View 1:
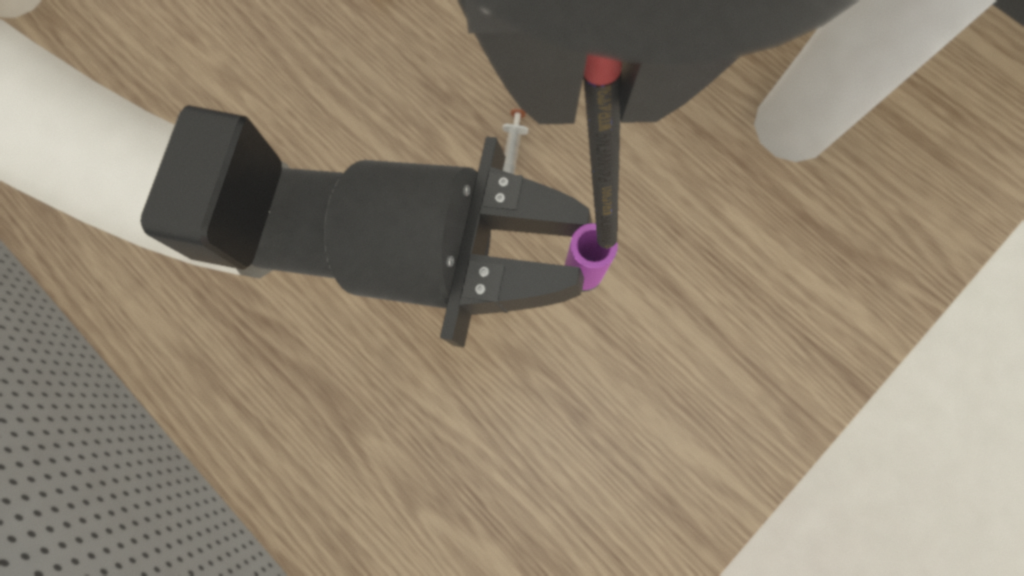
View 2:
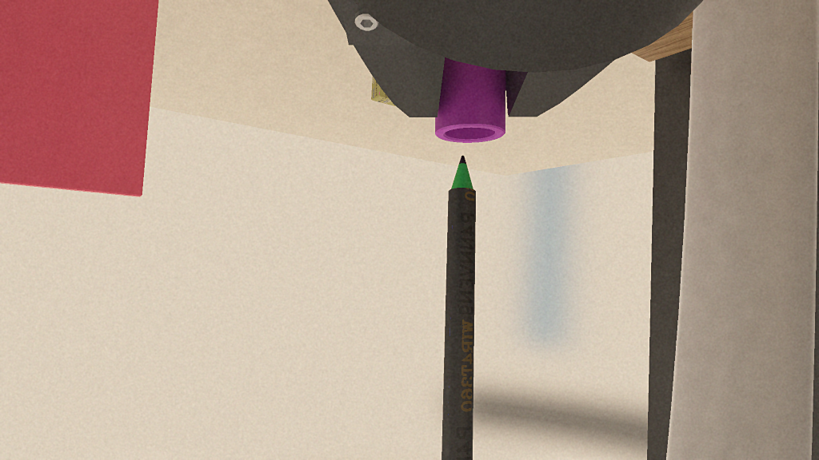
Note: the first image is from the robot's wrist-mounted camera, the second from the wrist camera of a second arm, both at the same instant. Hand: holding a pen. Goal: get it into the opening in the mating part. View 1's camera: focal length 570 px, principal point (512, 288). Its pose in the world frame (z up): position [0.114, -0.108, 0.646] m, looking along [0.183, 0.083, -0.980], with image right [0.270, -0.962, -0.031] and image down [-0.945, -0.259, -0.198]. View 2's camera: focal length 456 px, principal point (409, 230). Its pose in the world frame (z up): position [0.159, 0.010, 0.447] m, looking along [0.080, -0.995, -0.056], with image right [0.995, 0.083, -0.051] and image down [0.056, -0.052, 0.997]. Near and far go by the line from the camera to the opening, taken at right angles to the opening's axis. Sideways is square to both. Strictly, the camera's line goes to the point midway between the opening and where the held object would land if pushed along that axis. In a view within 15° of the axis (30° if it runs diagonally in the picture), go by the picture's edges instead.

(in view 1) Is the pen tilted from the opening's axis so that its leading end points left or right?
Right

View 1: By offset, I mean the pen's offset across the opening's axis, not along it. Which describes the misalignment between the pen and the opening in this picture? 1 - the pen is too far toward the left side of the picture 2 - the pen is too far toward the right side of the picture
2
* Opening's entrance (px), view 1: (594, 245)
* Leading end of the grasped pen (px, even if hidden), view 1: (607, 246)
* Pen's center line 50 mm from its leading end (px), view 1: (606, 201)
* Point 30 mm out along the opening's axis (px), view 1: (604, 220)
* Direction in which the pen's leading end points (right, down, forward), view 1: [0.17, 0.23, 0.96]
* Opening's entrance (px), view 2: (469, 134)
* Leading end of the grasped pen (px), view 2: (462, 155)
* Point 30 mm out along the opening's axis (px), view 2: (469, 239)
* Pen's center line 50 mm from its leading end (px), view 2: (459, 326)
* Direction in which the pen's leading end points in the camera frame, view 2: [0.04, -0.98, 0.20]
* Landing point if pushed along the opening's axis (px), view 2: (462, 139)
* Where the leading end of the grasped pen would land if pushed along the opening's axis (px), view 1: (605, 250)
